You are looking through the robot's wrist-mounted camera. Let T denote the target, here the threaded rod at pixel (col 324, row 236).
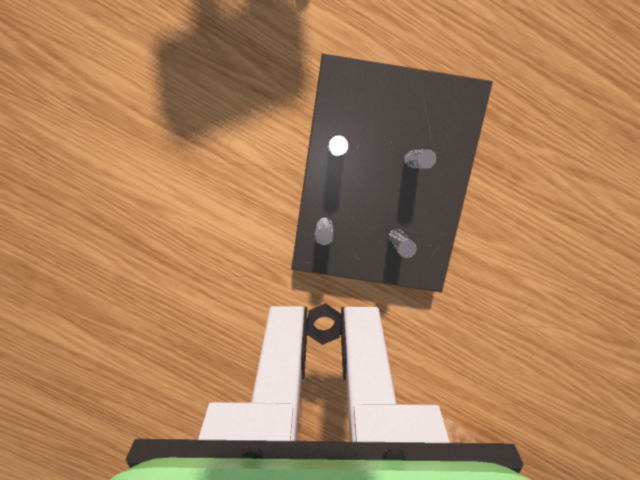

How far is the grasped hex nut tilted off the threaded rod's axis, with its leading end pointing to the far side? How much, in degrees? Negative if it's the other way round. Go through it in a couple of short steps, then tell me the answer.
If it were straight, the grasped hex nut would be seen about 25° from end-on
It's seen about 26° from end-on
Its tail end leans 26 - 25 = 1° to the far side, so its leading end points to the near side
So: -1
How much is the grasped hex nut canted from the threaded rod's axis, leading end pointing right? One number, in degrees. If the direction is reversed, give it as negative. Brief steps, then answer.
Leading end at (323, 319)
10 mm back along its center line: (325, 331)
If it were straight, that would be at (323, 331)
The difference has a component of 1.7 px right
At about 2.67 px/mm, that's 1.7 / 2.67 = 0.6 mm
Its tail end leans asin(0.6 / 10) = 3° that way, so its leading end points left
So: -3
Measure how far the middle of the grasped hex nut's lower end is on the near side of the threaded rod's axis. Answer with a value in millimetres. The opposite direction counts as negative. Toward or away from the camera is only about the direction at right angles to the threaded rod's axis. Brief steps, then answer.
Leading end at (323, 319), threaded rod at (324, 236)
Gap along the axis ≈ 17.6 mm
Pushed straight on, it lands at (323, 302)
Its miss has a component of 66.4 px to the far side
Scale that way ≈ 2.19 px/mm
Offset = 66.4 / 2.19 = 30.3 mm
So: -30.3
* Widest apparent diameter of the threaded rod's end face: 18 px
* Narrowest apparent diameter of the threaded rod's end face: 17 px
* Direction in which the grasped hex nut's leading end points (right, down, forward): [-0.04, -0.23, 0.97]
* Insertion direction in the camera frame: [0.02, -0.22, 0.98]
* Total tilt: 4°
